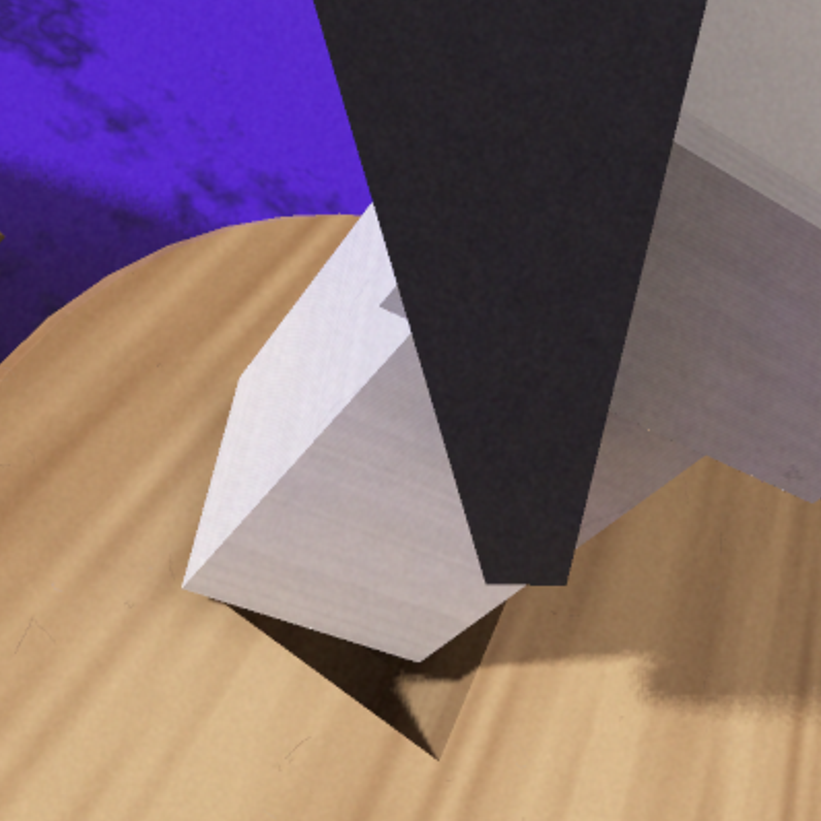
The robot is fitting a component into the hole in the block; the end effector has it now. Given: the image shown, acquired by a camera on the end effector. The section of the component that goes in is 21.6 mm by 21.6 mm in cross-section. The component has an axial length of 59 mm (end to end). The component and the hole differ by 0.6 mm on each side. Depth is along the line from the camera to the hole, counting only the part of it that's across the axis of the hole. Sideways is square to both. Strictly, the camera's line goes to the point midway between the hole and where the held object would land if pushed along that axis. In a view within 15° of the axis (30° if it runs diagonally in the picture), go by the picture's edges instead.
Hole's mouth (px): x=388, y=582
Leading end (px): x=326, y=515
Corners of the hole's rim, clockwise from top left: x=345, y=429, x=521, y=565, x=438, y=761, x=223, y=603
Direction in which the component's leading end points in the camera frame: [-0.56, 0.57, 0.60]
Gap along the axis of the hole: 2.5 mm
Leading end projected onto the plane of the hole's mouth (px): x=313, y=527
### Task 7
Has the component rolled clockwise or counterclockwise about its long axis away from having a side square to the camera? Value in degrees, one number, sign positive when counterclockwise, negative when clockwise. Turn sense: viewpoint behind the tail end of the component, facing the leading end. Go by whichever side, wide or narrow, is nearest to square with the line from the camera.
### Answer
30
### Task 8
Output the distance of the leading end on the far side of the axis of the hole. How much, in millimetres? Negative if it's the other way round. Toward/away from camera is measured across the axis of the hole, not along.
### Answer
-2.2
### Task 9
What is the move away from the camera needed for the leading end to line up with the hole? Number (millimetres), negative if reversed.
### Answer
2.2
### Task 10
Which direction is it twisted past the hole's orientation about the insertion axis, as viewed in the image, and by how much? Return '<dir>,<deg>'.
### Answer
counterclockwise,20
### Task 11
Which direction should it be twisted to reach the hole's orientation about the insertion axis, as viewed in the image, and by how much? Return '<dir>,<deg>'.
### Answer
clockwise,20
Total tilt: 0°
